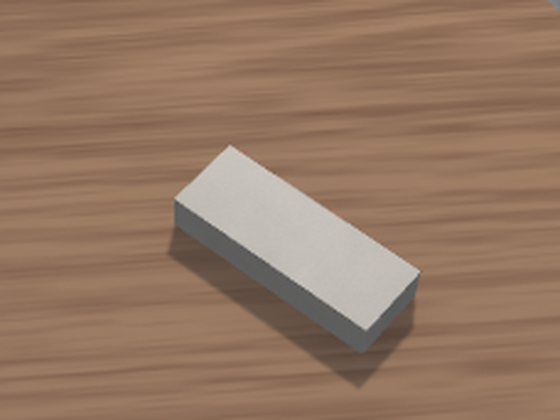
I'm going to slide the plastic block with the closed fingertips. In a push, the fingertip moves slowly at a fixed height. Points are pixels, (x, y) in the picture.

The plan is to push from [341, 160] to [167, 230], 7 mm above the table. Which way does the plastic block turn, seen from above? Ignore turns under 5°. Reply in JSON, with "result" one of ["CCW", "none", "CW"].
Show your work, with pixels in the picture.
In the picture, it goes mostly left.
The center of mass is at [294, 247].
The push's line passes above the center of mass.
Pushing left, above the center of mass, turns it counterclockwise.
Answer: {"result": "CCW"}
